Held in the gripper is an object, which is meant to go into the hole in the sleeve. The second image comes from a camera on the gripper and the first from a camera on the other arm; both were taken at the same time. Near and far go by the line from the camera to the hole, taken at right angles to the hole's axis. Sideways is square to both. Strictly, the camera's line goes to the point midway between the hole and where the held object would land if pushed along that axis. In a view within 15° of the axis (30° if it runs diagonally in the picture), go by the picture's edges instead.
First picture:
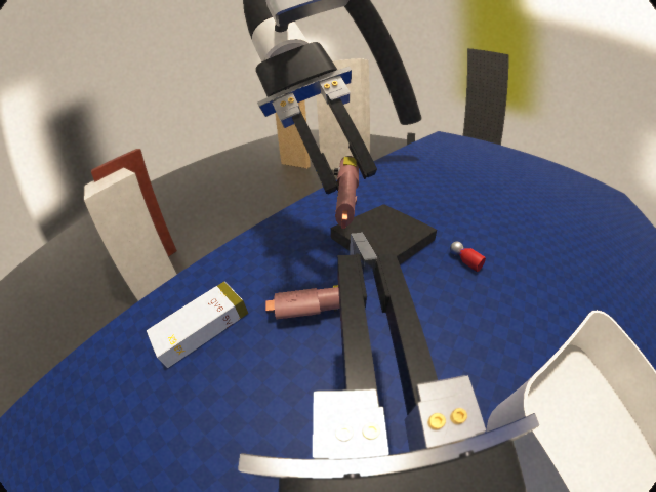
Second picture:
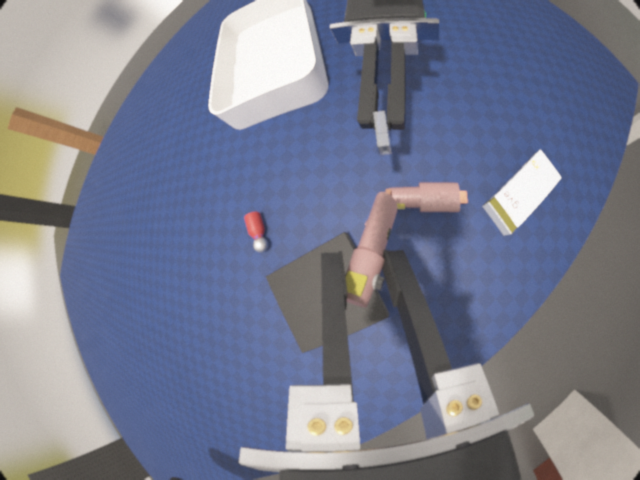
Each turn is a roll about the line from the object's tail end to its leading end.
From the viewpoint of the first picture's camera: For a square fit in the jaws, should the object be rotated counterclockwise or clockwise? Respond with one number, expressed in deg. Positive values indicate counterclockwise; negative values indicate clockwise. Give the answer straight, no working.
20
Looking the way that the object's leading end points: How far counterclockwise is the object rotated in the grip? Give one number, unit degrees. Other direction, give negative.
20
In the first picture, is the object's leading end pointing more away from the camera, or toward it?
Toward
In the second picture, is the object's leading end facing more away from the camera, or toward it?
Away
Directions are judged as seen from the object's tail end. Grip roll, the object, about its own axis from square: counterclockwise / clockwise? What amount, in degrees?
Counterclockwise, 20°
